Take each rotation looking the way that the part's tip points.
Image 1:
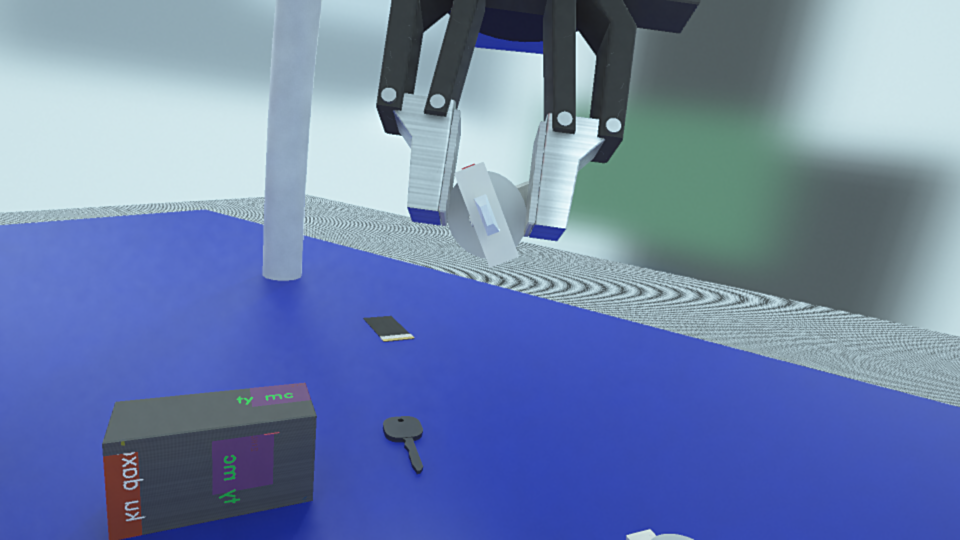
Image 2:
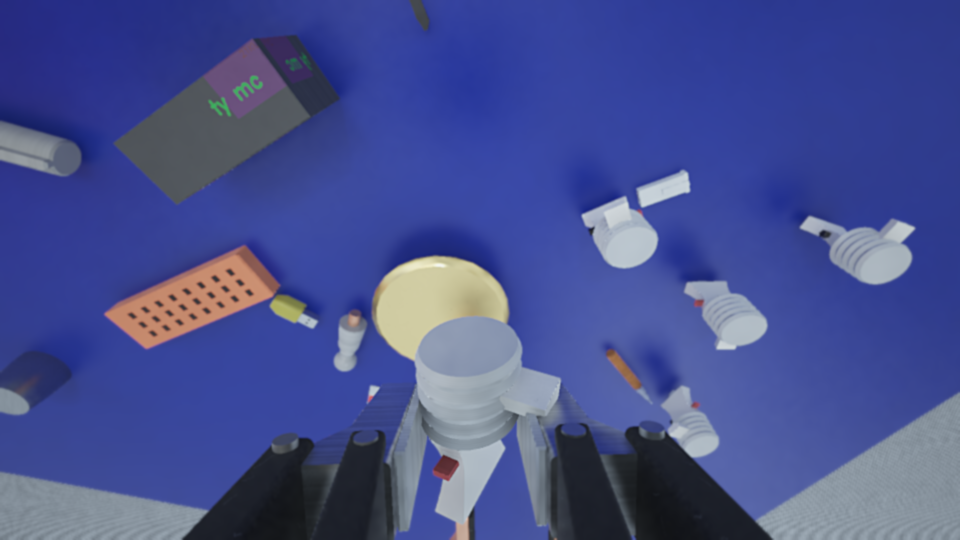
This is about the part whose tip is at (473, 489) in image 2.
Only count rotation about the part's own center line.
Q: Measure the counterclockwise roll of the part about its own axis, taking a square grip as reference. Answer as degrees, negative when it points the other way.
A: -28

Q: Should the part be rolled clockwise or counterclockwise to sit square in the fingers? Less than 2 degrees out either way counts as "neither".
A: counterclockwise
